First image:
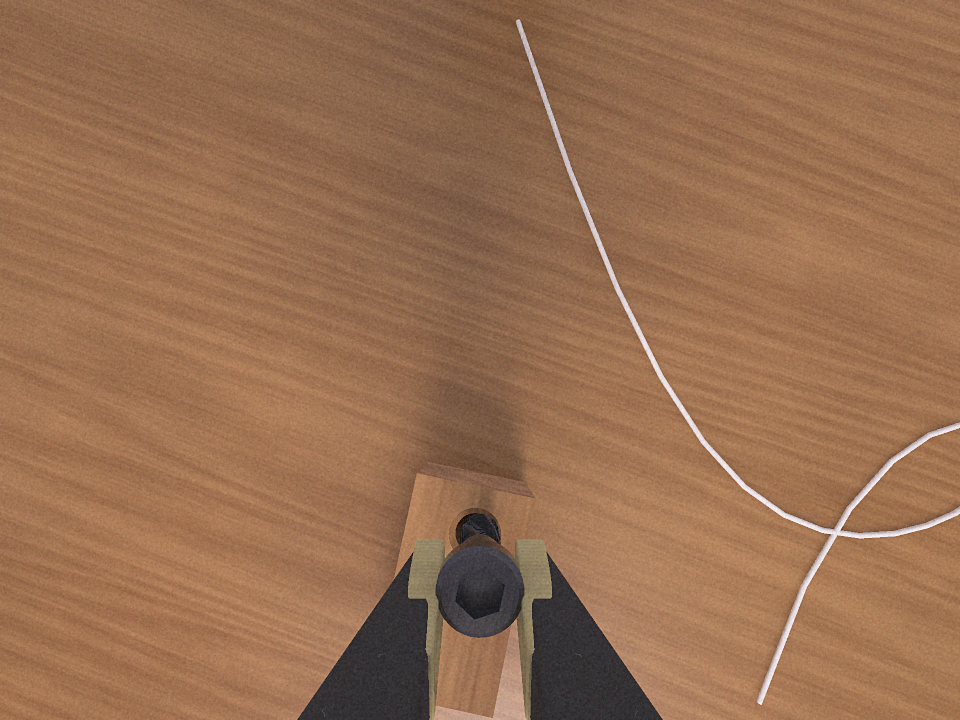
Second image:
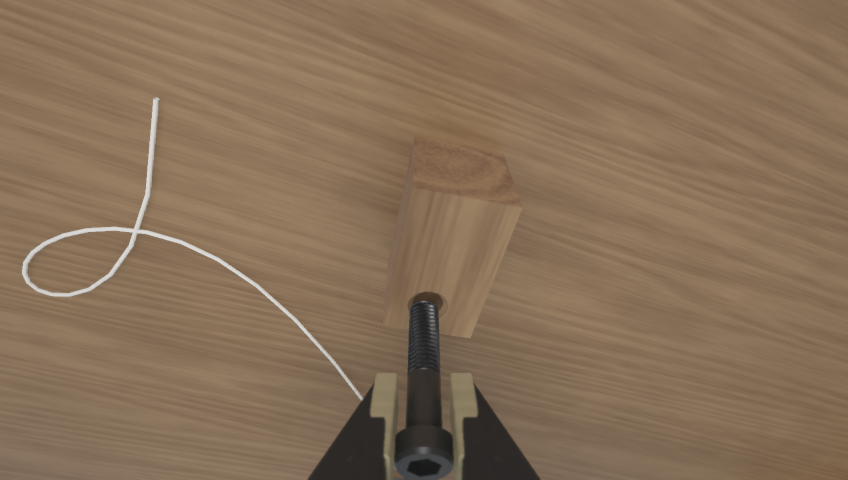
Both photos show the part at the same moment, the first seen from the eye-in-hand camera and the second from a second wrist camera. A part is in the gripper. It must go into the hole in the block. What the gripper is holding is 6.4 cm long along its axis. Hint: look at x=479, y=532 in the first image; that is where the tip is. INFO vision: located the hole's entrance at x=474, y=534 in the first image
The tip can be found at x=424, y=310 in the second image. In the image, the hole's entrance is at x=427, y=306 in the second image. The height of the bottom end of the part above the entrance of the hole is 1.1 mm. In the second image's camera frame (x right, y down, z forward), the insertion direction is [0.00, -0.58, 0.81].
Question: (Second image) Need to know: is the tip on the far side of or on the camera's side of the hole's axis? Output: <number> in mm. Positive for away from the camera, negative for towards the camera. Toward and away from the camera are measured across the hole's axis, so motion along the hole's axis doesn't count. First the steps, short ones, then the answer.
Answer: Tip at x=424, y=310, hole at x=427, y=306
Gap along the axis ≈ 1.1 mm
Pushed straight in, it lands at x=424, y=308
Its miss has a component of 1.7 px away from the camera
Scale that way ≈ 1.76 px/mm
Offset = 1.7 / 1.76 = 1.0 mm
Answer: +1.0
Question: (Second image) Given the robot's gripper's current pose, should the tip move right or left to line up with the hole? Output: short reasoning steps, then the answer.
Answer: Tip at x=424, y=310, hole at x=427, y=306
Gap along the axis ≈ 1.1 mm
Pushed straight in, it lands at x=424, y=308
Its miss has a component of 3.8 px left
Scale that way ≈ 2.44 px/mm
Offset = 3.8 / 2.44 = 1.6 mm
Answer: Right
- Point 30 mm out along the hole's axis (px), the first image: x=474, y=557
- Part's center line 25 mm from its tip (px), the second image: x=424, y=359
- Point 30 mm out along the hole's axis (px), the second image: x=428, y=366
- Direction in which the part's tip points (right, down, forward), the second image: [0.00, -0.59, 0.81]
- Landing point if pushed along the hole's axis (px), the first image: x=479, y=531
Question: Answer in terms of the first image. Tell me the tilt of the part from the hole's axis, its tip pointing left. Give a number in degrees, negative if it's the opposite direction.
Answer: 0
